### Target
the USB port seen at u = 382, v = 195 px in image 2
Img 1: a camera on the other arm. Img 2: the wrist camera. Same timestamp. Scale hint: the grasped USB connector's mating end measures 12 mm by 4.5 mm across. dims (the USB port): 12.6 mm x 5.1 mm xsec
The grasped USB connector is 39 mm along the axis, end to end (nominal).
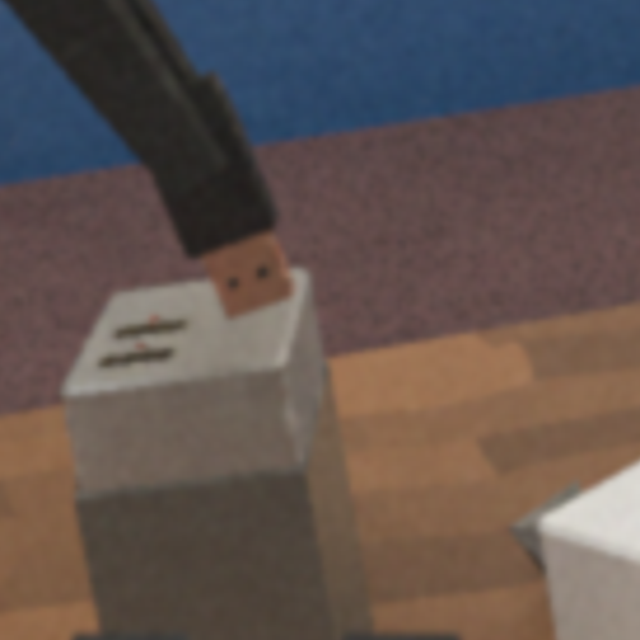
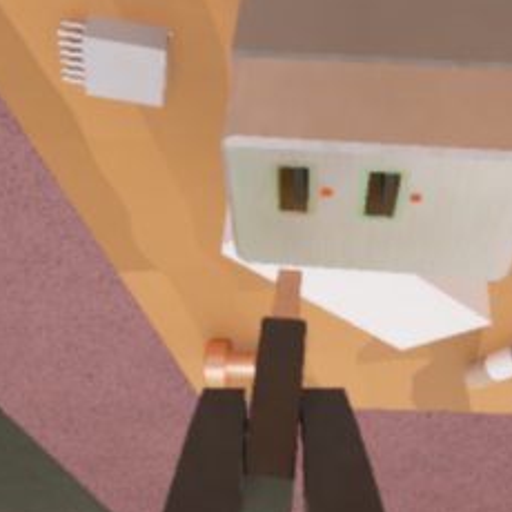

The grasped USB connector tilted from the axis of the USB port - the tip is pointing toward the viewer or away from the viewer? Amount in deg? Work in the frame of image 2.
13° away
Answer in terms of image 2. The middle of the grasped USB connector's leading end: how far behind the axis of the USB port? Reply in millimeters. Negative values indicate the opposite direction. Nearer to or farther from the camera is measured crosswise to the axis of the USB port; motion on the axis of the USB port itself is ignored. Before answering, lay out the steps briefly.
Image 2: tip at [289, 290], USB port at [382, 195]
Image 1: tip at [262, 304], USB port at [149, 329]
Let g be the gap along the axis, d the offset away from image 2's camera, and s the offset to the right in image 2
s ≈ -14.9 mm
In image 2 it looks 17.3 mm out along the axis: 0.82 g + 0.57 d + 0.04 s = 17.3
In image 1 it looks 19.0 mm across the axis (right is positive): 0.98 d + 0.2 s = 19.0
Solving: g = 6.2 mm, d = 22.4 mm
Answer: +22.4
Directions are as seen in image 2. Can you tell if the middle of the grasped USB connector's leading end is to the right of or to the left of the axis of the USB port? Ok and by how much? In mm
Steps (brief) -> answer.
Tip at [289, 290], USB port at [382, 195]
Gap along the axis ≈ 6.3 mm
Pushed straight in, it lands at [292, 259]
Its miss has a component of 86.2 px to the left
Scale that way ≈ 5.8 px/mm
Offset = 86.2 / 5.8 = 14.9 mm
Answer: 14.9 mm left
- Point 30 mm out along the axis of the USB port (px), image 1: [118, 163]
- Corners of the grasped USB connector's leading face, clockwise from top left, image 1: [231, 312], [297, 288], [294, 297], [227, 321]
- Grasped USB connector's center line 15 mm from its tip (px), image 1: [227, 222]
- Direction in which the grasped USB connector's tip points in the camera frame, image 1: [0.38, 0.91, 0.15]
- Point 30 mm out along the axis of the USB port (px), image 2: [381, 376]
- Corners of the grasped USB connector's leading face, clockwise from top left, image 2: [277, 266], [303, 269], [300, 312], [276, 310]
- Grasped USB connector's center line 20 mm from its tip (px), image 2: [279, 386]
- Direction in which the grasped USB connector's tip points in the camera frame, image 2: [0.10, -0.65, 0.76]
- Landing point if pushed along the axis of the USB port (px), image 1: [269, 341]
